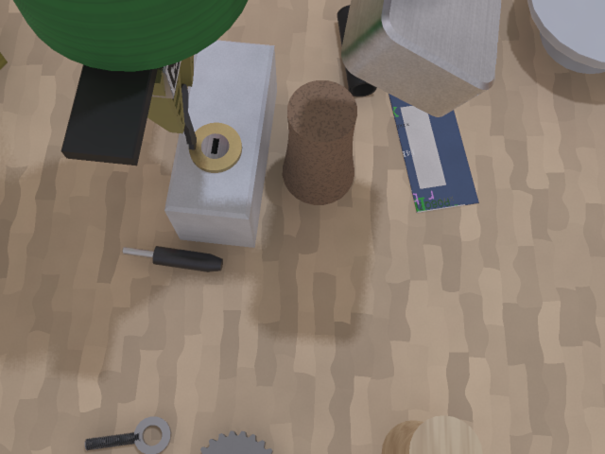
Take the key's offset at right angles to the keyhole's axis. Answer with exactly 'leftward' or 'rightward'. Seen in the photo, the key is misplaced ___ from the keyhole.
leftward

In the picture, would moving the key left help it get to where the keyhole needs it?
No
